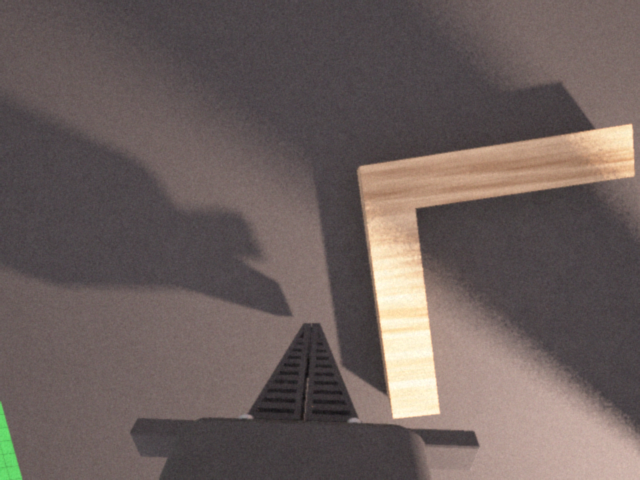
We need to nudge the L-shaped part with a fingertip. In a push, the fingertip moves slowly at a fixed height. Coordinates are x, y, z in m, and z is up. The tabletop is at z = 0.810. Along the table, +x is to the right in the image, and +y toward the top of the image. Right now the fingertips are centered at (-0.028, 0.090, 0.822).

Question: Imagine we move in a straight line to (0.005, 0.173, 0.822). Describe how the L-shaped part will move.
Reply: It slides, and turns clockwise by about 10° (seen from above).

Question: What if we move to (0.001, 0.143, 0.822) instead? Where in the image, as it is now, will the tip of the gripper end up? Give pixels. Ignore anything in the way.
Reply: (375, 222)

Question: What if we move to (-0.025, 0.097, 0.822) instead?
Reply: (319, 318)

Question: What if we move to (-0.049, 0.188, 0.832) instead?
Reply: (259, 112)

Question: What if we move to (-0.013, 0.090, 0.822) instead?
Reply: (344, 333)

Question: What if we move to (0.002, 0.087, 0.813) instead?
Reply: (374, 332)

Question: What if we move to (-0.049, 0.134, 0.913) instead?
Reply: (176, 293)
